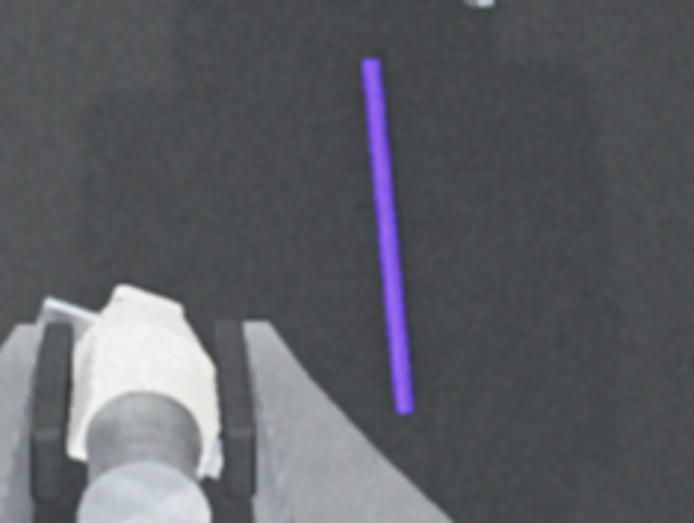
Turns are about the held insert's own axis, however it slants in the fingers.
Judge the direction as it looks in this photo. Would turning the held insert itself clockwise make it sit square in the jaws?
no
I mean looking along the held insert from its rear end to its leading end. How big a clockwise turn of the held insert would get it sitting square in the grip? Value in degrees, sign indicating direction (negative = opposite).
-20
